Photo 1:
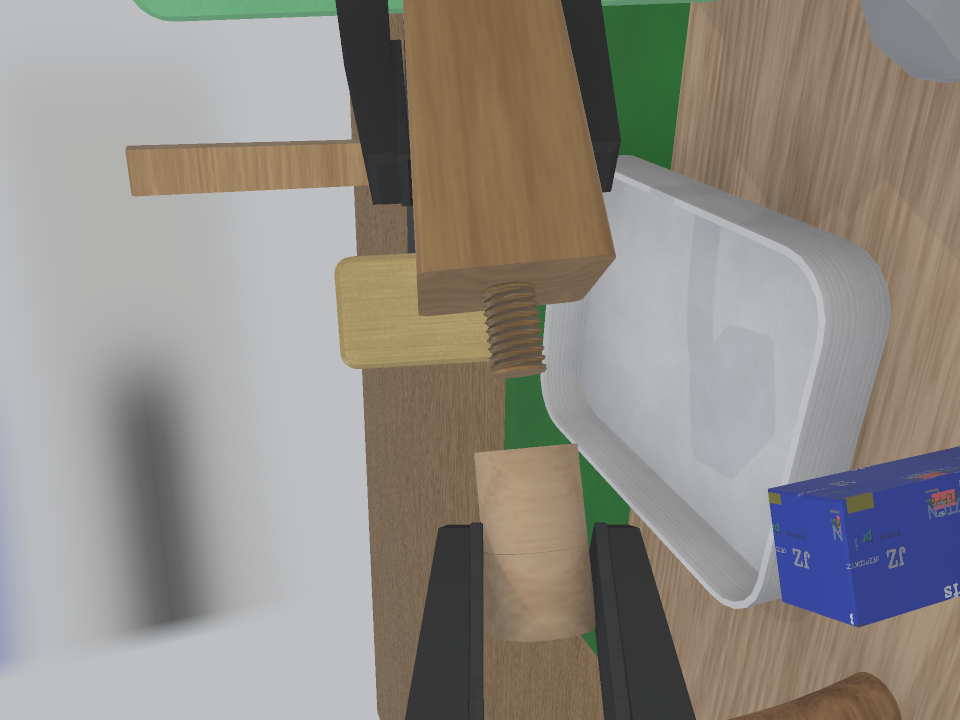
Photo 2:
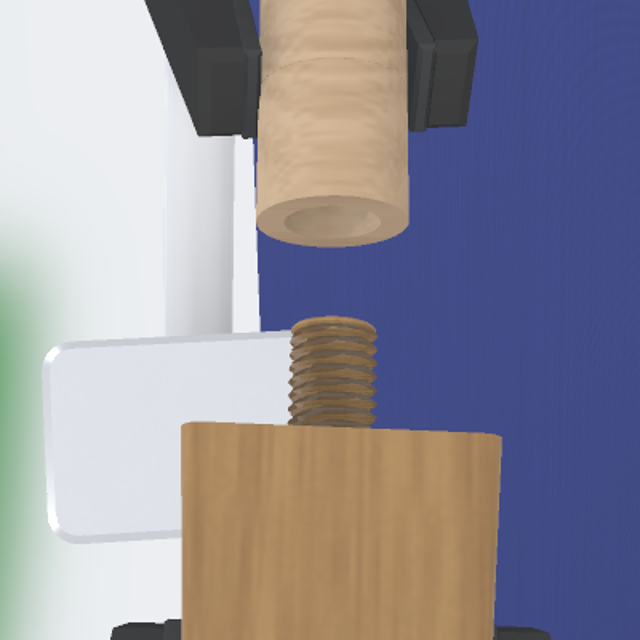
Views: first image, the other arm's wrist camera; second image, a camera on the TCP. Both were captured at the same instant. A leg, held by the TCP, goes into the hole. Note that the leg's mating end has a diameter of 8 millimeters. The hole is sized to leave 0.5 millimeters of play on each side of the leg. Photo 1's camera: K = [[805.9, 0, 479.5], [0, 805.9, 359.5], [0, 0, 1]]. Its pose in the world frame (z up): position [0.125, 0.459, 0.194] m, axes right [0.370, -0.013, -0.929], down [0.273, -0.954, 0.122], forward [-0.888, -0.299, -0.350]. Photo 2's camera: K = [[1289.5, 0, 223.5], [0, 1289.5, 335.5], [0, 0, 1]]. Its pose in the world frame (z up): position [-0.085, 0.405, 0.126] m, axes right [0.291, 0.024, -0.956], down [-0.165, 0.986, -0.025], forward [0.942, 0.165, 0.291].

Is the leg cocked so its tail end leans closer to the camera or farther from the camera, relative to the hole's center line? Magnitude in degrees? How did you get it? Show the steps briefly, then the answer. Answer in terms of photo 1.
Tip at (519, 373)
50 mm back along its center line: (478, 40)
If it were straight, that would be at (485, 32)
The difference has a component of 6.8 px farther from the camera
At about 3.49 px/mm, that's 6.8 / 3.49 = 1.9 mm
Its tail end leans asin(1.9 / 50) = 2° that way, so its tip points closer to the camera
Final answer: Farther, 2°

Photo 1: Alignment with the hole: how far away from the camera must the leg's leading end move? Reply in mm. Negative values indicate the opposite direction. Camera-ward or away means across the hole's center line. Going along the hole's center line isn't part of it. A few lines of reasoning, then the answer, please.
Photo 1: tip at (519, 373), hole at (525, 448)
Photo 2: tip at (333, 328), hole at (332, 222)
Let g be the gap along the axis, d the offset away from photo 1's camera, and s the offset to the right in photo 1
s ≈ 0.2 mm
In photo 1 it looks 10.2 mm out along the axis: 1.0 g = 10.2
In photo 2 it looks 9.6 mm out along the axis: 0.94 g - 0.33 d + 0.07 s = 9.6
Solving: g = 10.2 mm, d = 0.0 mm
Final answer: 0.0

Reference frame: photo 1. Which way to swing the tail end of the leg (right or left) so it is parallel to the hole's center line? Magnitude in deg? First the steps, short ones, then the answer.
Tip at (519, 373)
50 mm back along its center line: (478, 40)
If it were straight, that would be at (485, 32)
The difference has a component of 8.3 px left
At about 6.84 px/mm, that's 8.3 / 6.84 = 1.2 mm
Its tail end leans asin(1.2 / 50) = 1° that way, so its tip points right
Final answer: Right, 1°
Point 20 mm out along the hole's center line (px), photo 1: (511, 304)
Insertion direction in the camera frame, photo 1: [0.09, 0.99, -0.11]
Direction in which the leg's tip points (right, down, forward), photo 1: [0.11, 0.98, -0.15]
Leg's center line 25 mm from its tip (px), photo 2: (328, 608)
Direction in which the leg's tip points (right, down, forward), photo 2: [0.04, -0.95, 0.29]
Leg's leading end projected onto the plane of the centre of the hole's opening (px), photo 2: (334, 222)
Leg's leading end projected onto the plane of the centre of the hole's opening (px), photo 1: (526, 447)
